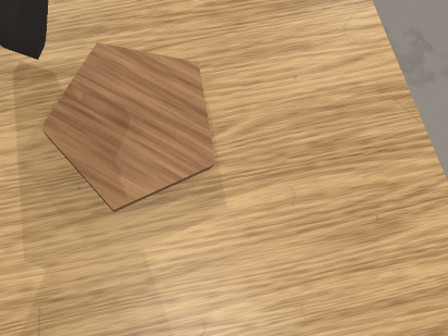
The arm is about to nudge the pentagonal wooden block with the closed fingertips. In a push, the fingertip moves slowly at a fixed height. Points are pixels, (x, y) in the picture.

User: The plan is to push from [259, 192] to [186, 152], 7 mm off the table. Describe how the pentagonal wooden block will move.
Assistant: It slides along with almost no turn.
